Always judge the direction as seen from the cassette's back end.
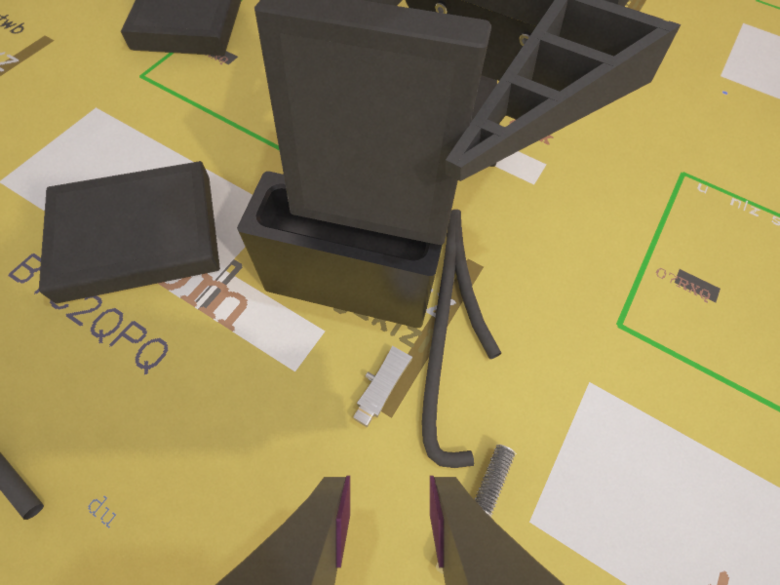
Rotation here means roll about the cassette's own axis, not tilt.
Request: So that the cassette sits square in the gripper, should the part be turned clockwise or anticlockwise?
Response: Clockwise
